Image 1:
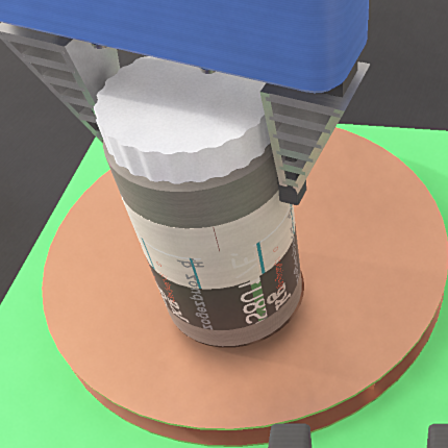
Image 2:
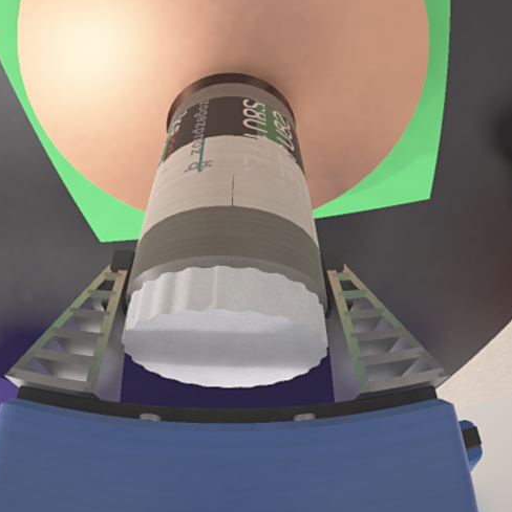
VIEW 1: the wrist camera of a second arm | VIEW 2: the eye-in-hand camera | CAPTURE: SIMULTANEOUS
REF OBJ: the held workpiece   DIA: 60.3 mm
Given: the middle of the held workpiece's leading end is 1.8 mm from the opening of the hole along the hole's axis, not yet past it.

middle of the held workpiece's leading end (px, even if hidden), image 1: (235, 291)
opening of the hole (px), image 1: (236, 289)
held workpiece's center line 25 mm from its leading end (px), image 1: (226, 256)
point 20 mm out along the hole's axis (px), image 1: (229, 261)
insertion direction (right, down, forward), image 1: [-0.01, 0.64, 0.77]
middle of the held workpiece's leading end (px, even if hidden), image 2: (232, 138)
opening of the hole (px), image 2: (230, 131)
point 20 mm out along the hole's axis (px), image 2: (229, 157)
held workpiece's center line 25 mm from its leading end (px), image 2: (231, 171)
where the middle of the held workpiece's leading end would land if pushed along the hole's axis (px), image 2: (232, 135)
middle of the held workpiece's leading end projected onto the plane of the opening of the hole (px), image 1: (236, 293)
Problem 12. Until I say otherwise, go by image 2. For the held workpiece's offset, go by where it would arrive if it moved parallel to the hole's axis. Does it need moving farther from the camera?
No.
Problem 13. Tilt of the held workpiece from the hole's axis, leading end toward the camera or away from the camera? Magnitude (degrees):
0°
